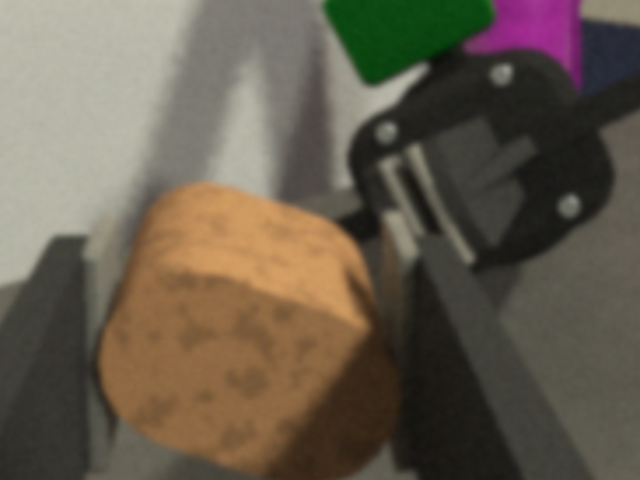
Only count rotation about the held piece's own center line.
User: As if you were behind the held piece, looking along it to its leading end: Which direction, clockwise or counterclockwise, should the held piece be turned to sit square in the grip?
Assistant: counterclockwise
